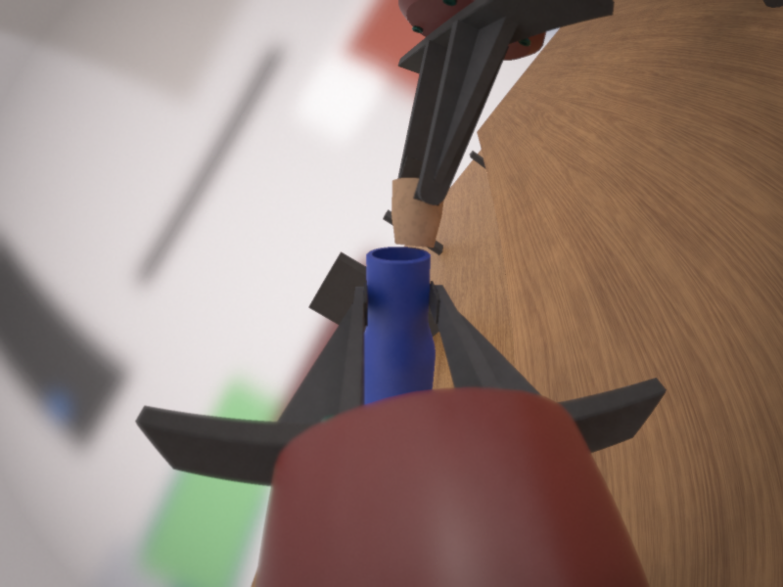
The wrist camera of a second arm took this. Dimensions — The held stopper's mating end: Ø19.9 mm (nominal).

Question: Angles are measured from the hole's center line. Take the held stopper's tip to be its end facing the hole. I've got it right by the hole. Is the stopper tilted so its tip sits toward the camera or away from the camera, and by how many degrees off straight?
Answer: Tip toward the camera, 11°
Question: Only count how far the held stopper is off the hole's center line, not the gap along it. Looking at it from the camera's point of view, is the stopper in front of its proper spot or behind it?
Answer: behind
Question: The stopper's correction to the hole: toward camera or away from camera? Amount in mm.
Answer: Toward camera, 5.8 mm.
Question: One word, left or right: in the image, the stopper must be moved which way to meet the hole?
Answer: left
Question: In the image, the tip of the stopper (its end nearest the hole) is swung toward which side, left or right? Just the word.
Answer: left
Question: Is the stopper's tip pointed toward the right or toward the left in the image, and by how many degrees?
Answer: Toward the left, 4°
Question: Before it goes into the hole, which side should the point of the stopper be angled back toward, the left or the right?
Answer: It should be angled back toward the right.
